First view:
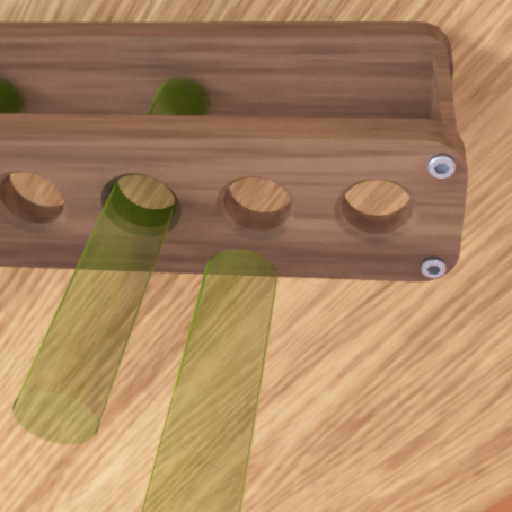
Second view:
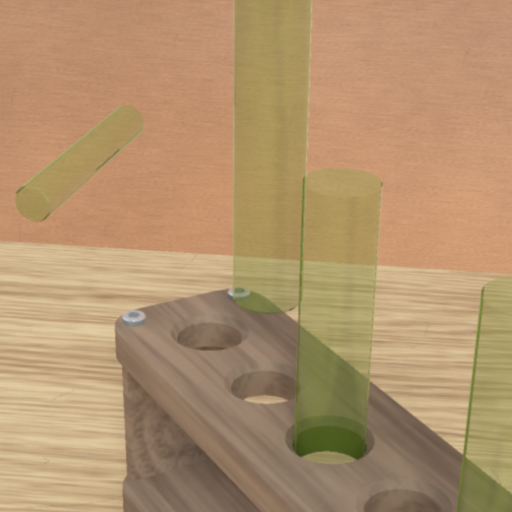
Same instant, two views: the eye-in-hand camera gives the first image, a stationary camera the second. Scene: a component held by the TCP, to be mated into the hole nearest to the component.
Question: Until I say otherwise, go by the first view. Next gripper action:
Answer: It's lined up and straight, so push it straight in.
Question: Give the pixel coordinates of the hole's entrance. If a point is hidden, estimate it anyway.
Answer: (256, 209)
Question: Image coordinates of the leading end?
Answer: (241, 272)
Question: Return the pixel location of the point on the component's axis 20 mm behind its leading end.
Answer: (224, 353)
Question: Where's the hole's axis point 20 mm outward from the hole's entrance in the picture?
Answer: (242, 275)
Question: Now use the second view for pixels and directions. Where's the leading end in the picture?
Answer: (267, 300)
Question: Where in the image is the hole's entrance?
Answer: (265, 381)
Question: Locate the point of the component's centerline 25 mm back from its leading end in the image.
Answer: (269, 186)
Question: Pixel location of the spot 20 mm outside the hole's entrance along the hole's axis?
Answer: (267, 297)
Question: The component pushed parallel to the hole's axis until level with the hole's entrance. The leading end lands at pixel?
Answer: (266, 382)
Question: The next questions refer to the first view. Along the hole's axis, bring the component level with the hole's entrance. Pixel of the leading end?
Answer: (255, 208)
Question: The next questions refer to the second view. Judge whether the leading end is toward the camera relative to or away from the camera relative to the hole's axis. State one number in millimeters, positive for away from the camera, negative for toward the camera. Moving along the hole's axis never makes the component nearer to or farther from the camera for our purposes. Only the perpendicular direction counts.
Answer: 0
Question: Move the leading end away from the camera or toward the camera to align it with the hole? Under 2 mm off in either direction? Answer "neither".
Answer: neither
